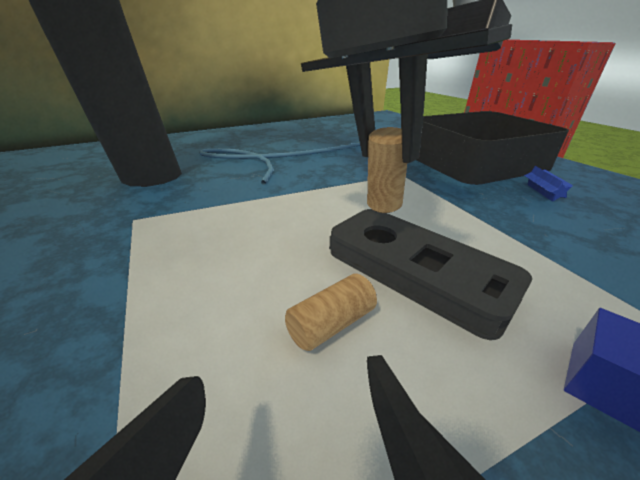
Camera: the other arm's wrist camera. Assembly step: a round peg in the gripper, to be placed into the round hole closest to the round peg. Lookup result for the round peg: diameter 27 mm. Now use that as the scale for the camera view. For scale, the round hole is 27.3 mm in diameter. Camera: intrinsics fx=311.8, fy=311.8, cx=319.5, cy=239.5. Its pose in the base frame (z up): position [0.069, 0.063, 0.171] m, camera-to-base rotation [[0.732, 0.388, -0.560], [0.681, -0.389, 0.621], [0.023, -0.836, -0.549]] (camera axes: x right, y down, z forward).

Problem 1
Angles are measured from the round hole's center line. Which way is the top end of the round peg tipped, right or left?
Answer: It's tipped left.
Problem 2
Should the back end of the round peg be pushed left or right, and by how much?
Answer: Right, 4°
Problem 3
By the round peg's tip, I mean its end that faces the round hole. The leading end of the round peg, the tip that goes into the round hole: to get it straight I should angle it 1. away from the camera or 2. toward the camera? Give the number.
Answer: 2
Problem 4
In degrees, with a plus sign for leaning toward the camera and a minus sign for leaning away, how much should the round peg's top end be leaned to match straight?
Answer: -7°
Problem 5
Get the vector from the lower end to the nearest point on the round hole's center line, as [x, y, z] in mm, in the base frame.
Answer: [0.0, 0.2, 0.0]
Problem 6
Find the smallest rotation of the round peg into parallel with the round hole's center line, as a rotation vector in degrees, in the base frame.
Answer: [-8, 0, 0]
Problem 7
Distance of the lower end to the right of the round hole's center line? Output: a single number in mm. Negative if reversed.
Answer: -0.1
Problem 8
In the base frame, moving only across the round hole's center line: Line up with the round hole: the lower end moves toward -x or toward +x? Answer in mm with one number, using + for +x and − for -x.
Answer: 0.0
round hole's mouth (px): (380, 234)
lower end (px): (384, 204)
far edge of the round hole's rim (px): (381, 225)
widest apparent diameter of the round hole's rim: 34 px
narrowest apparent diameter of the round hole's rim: 17 px
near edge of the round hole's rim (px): (378, 242)
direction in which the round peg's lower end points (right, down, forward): [0.07, 0.77, 0.63]
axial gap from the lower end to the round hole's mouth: 26.9 mm
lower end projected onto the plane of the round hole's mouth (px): (380, 234)
